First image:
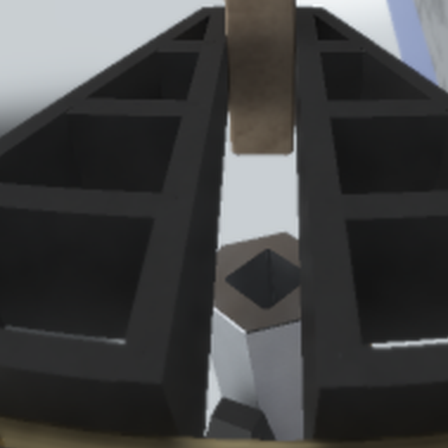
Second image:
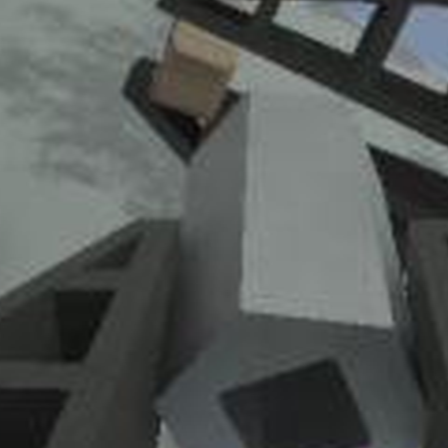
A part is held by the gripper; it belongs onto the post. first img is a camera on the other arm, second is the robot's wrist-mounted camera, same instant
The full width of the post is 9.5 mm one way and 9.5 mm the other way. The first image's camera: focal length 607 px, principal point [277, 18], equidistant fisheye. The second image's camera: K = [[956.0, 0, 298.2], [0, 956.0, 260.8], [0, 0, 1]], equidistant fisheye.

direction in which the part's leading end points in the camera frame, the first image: [-0.07, -0.92, -0.38]
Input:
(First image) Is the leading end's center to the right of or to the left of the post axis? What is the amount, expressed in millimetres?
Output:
0.3 mm right
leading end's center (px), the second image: [286, 169]
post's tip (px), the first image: [263, 142]
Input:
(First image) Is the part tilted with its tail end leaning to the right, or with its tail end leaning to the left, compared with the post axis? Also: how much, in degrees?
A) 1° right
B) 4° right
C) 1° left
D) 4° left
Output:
B
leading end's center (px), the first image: [267, 277]
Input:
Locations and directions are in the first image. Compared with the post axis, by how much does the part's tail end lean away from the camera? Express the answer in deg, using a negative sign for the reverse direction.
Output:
-1
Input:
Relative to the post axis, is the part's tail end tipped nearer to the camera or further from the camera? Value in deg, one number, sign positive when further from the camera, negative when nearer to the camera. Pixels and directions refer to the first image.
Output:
-1
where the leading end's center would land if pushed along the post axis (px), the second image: [282, 123]
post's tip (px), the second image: [191, 82]
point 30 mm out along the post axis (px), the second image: [175, 165]
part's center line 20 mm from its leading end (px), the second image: [290, 257]
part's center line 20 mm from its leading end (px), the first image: [276, 351]
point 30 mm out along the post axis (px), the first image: [265, 272]
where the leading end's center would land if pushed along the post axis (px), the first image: [265, 197]
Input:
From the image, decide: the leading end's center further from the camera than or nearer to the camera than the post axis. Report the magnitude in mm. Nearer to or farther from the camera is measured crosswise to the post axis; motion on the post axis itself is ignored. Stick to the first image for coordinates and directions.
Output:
13.5 mm nearer
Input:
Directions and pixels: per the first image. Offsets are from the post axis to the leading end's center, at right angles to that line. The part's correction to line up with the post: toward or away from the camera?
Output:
Away
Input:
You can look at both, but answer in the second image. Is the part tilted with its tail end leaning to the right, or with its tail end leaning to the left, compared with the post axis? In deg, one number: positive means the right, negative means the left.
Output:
-1
